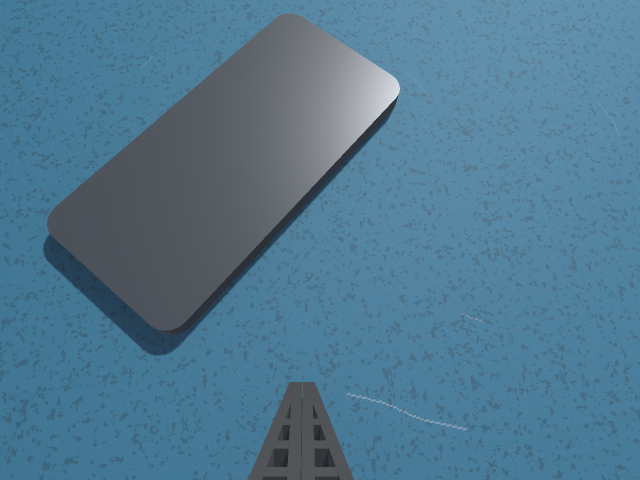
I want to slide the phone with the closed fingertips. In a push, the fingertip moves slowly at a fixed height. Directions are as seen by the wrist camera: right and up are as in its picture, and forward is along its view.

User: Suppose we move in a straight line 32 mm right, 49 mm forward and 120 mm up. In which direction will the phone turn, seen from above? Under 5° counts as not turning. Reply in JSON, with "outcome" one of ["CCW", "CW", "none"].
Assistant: {"outcome": "CCW"}

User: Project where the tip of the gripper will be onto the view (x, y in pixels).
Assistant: [380, 76]

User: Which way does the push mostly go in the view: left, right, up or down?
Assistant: up

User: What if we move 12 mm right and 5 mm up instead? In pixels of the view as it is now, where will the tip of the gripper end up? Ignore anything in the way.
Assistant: [337, 373]

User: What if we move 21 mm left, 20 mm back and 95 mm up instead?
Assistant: [226, 78]
